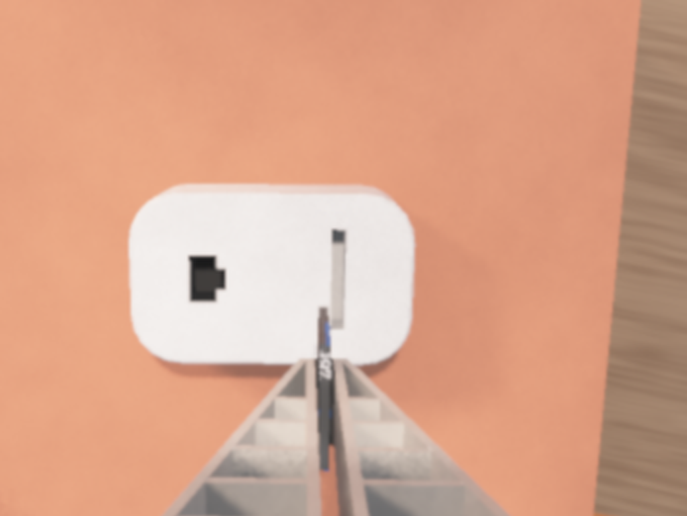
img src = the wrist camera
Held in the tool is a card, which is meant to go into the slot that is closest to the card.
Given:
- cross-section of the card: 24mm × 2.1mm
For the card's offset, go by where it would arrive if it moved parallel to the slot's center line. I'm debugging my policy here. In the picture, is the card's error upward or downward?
Downward
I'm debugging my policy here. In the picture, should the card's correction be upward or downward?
Upward
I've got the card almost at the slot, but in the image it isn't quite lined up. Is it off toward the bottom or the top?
bottom
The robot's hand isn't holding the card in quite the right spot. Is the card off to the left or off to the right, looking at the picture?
It's off to the left.
